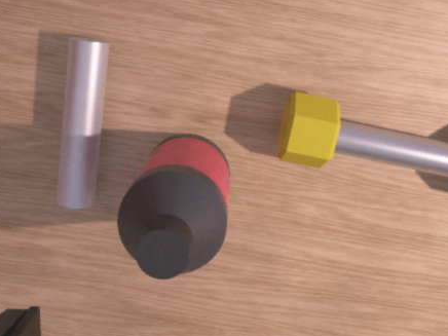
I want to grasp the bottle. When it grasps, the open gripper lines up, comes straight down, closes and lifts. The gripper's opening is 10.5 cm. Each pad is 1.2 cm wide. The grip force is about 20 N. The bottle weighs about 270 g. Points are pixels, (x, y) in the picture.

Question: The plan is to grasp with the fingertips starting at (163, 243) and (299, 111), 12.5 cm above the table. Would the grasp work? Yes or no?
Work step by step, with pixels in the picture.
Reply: Way in: a finger hits the bottle at (164, 268).
Answer: No
